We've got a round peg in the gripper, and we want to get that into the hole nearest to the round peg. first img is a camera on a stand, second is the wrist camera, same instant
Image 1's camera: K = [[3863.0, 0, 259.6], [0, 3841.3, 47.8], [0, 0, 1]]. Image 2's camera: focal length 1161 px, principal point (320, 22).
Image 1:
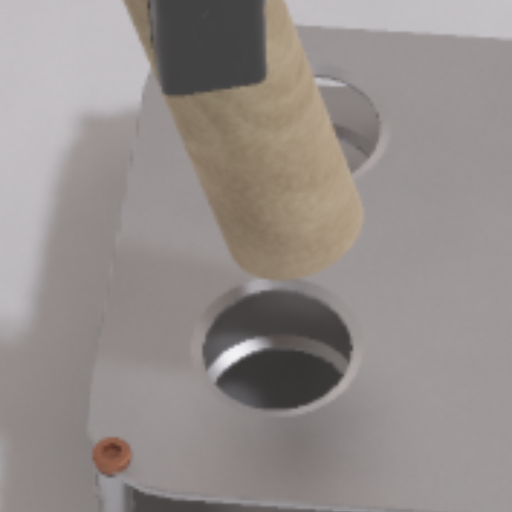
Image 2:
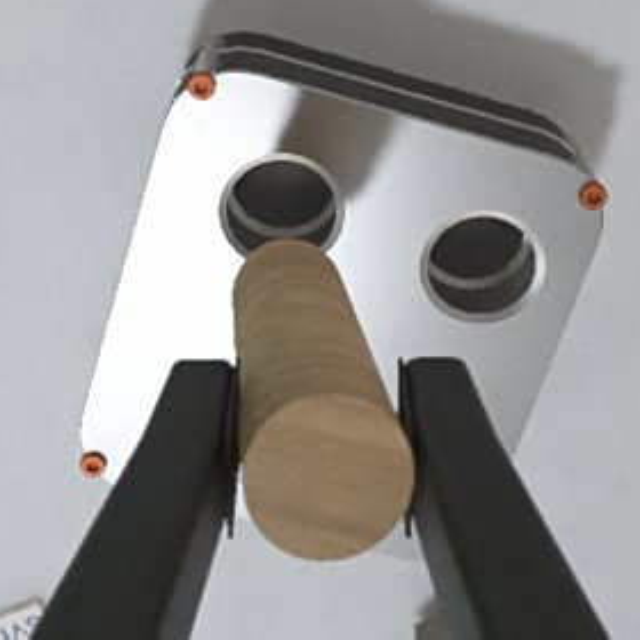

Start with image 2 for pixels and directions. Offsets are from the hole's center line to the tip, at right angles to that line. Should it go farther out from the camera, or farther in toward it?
Farther in toward the camera, 3.8 mm.
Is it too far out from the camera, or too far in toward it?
Too far out from the camera, 3.8 mm.
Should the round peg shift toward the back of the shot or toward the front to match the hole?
Toward the front
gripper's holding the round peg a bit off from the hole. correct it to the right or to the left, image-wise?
to the left
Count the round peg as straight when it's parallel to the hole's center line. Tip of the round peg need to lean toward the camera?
Yes
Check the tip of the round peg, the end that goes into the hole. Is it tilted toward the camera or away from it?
Away from it
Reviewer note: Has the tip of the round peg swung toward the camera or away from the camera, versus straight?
The tip has swung 12.5° away from the camera.
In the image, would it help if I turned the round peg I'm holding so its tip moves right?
Yes
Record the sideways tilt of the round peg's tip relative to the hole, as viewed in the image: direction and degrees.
Left, 4.5°
